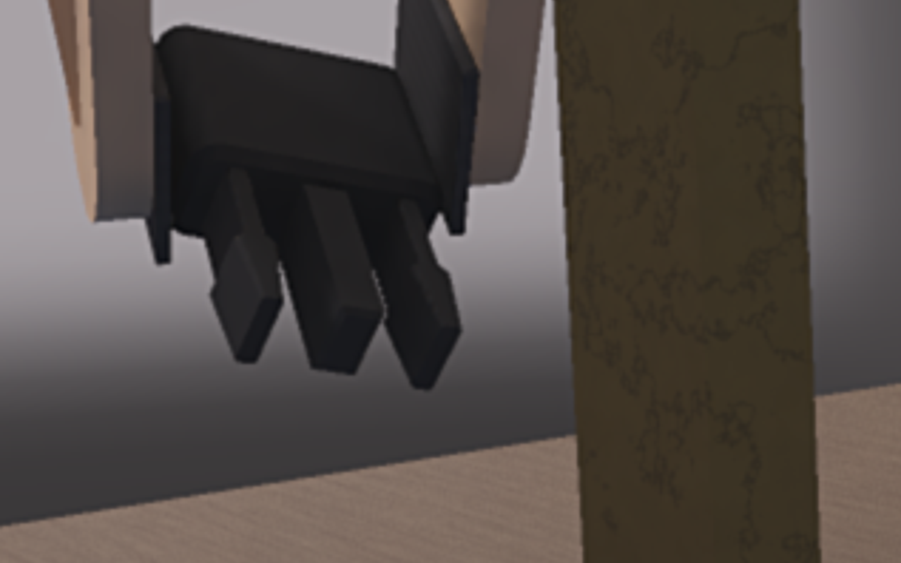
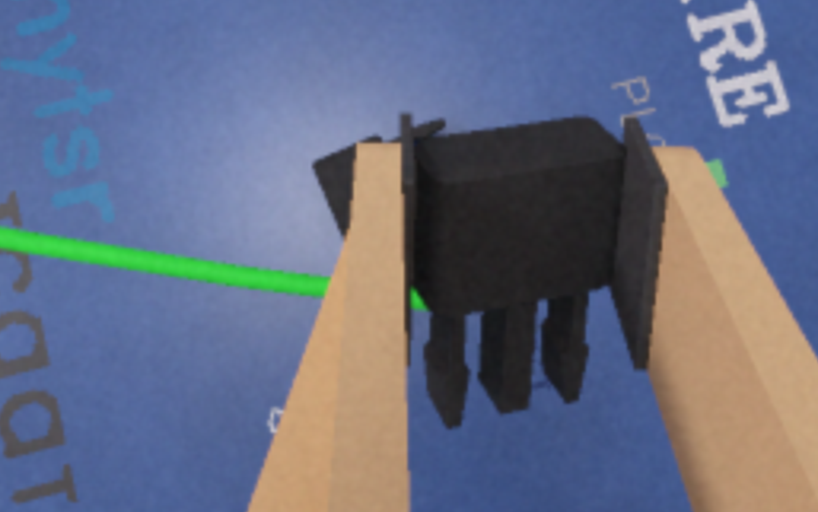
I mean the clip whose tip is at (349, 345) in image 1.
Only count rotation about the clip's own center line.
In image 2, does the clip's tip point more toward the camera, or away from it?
Away
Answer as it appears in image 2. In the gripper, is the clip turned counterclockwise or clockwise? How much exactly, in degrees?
Counterclockwise, 19°
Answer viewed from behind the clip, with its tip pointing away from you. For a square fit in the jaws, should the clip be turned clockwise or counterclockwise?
Clockwise
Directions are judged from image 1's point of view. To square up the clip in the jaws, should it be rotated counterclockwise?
Yes
